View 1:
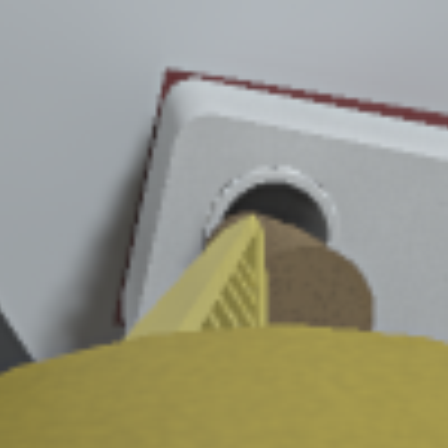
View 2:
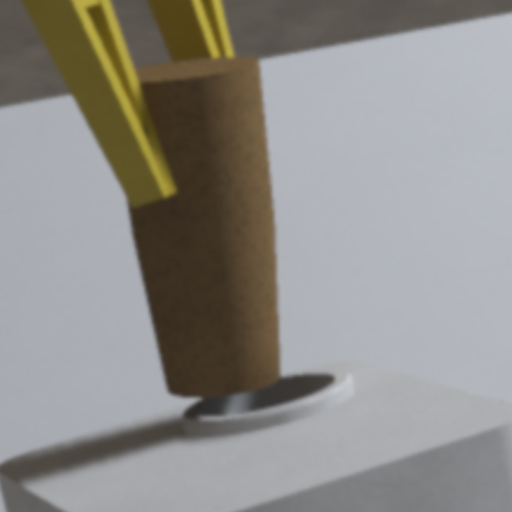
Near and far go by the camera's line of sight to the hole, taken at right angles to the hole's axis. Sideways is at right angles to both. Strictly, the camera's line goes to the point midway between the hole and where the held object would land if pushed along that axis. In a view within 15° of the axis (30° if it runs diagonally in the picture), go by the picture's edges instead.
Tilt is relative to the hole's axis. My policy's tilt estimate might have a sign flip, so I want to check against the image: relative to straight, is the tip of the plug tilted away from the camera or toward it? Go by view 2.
The tip is tilted away from the camera.

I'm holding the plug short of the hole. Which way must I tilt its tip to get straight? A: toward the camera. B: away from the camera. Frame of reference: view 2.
A

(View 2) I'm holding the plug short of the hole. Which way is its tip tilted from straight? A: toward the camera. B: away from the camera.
B

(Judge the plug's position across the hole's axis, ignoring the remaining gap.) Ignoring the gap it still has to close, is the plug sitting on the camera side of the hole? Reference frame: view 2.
No

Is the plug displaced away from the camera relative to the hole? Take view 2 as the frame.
Yes

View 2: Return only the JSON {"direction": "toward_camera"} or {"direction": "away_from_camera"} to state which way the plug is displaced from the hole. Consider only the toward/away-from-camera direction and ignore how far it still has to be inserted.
{"direction": "away_from_camera"}

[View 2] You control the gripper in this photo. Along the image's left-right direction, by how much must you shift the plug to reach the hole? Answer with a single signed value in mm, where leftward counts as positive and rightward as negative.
-4.3 mm

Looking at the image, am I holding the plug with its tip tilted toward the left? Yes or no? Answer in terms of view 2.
Yes
